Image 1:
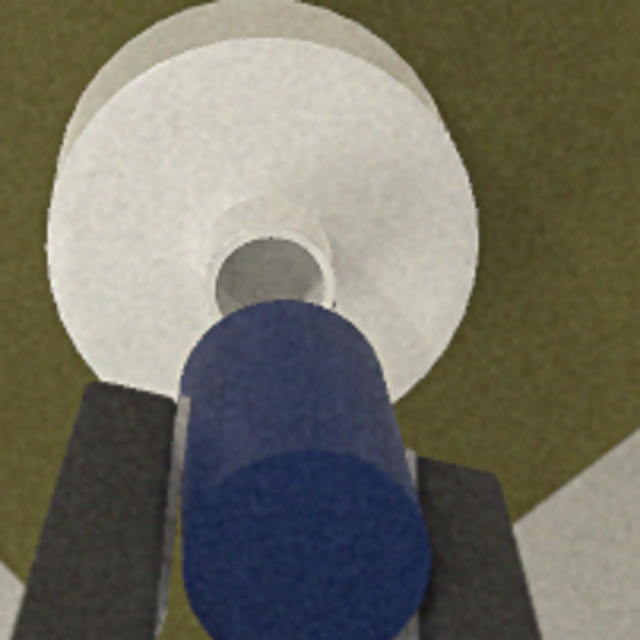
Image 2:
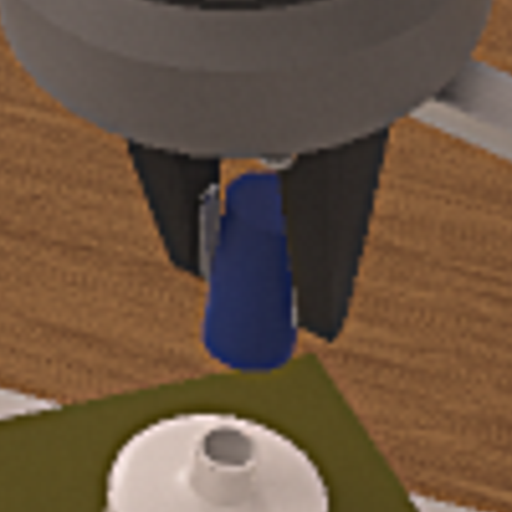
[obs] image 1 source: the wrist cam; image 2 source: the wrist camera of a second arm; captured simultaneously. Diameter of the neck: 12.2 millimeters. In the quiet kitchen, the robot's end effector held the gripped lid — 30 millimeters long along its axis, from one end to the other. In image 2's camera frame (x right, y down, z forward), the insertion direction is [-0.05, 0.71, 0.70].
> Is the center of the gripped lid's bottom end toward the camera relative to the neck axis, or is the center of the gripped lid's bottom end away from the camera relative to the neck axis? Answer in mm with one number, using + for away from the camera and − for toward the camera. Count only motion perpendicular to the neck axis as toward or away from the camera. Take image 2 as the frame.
0.1
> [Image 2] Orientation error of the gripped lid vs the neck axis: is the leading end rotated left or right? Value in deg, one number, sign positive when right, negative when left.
0
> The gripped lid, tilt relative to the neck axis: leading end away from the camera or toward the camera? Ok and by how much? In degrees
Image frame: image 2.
0°
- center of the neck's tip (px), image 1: (270, 289)
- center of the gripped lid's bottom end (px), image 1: (282, 395)
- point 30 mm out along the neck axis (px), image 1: (287, 414)
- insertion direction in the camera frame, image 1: [-0.09, -0.30, 0.95]
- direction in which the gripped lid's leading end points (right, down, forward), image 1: [-0.10, -0.29, 0.95]
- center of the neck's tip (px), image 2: (228, 447)
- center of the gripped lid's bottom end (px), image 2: (248, 340)
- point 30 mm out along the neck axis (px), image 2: (252, 324)
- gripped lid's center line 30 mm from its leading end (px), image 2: (275, 201)
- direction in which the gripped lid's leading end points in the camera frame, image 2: [-0.06, 0.71, 0.70]
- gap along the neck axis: 26.2 mm
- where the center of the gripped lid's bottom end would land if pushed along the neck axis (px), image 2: (227, 446)
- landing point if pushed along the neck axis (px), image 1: (267, 288)
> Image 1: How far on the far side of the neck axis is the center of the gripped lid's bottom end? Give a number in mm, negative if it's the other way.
-0.1
